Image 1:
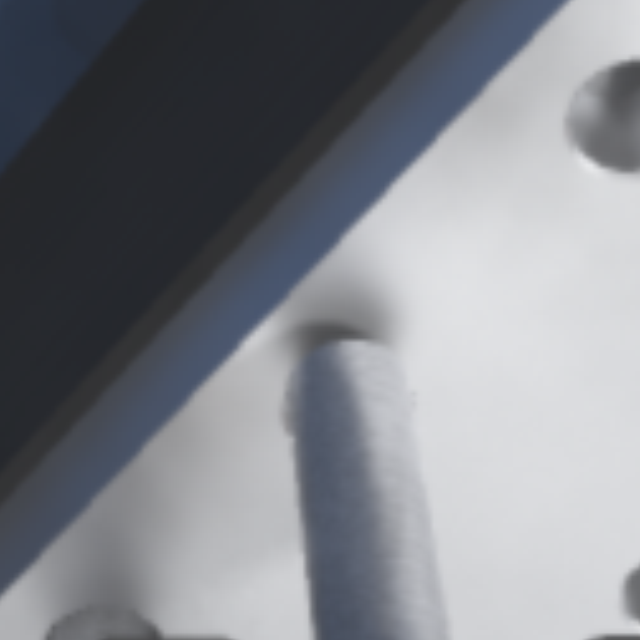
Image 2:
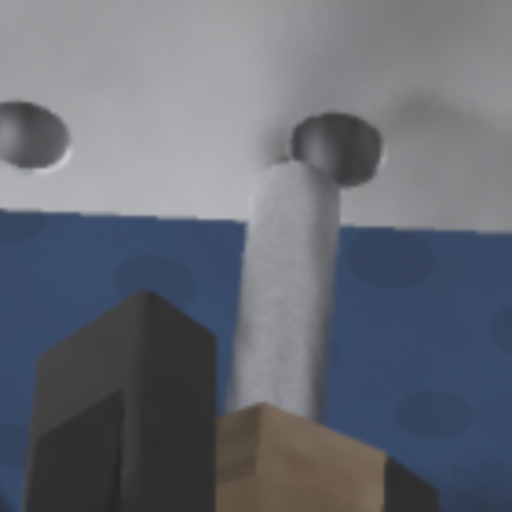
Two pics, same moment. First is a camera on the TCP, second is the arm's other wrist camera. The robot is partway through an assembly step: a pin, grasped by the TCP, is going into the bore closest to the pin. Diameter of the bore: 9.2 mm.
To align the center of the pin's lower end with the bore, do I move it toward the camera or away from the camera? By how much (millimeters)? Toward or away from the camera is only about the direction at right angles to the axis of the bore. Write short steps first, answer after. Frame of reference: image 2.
Image 2: leading end at [296, 189], bore at [336, 151]
Image 1: leading end at [346, 376], bore at [347, 409]
Let g be the gap along the axis, d the offset away from image 2's camera, and s the offset to the right in image 2
s ≈ -3.4 mm
In image 2 it looks 4.2 mm out along the axis: 0.67 g + 0.75 d + 0.01 s = 4.2
In image 1 it looks -2.4 mm out along the axis: 0.66 g - 0.57 d + 0.49 s = -2.4
Solving: g = 2.1 mm, d = 3.7 mm
Answer: Toward, 3.7 mm
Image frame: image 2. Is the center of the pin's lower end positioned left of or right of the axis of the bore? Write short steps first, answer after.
Leading end at [296, 189], bore at [336, 151]
Gap along the axis ≈ 2.2 mm
Pushed straight in, it lands at [298, 174]
Its miss has a component of 34.3 px left
Scale that way ≈ 9.99 px/mm
Offset = 34.3 / 9.99 = 3.4 mm
Answer: Left
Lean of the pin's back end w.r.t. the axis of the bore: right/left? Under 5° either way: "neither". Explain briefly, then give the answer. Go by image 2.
Leading end at [296, 189]
30 mm back along its center line: [275, 413]
If it were straight, that would be at [265, 423]
The difference has a component of 8.2 px right
At about 11.5 px/mm, that's 8.2 / 11.5 = 0.7 mm
Its back end leans asin(0.7 / 30) = 1° that way, so its leading end points left
Answer: neither
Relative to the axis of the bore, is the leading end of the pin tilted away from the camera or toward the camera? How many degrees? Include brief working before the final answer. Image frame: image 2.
If it were straight, the pin would be seen about 43° from end-on
It's seen about 40° from end-on
Its back end leans 43 - 40 = 3° toward the camera, so its leading end points away from the camera
Answer: Away, 3°
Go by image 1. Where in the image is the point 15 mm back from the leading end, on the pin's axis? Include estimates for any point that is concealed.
[367, 528]
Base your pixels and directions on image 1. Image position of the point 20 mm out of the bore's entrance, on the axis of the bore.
[369, 602]
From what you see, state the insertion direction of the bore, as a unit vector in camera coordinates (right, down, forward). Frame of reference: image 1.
[-0.03, -0.64, 0.77]
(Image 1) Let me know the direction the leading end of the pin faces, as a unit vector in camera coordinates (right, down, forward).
[-0.05, -0.68, 0.73]
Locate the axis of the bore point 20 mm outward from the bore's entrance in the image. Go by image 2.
[320, 297]
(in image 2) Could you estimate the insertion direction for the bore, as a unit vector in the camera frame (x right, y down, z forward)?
[0.17, -0.68, 0.72]
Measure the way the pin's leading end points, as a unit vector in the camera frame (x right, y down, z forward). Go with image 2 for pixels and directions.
[0.15, -0.64, 0.75]
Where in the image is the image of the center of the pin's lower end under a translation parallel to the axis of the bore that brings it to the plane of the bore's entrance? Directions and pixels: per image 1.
[344, 357]
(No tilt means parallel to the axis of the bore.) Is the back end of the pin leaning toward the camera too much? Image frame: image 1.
No
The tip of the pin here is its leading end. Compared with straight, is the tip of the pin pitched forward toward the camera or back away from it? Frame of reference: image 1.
The tip is pitched forward toward the camera.
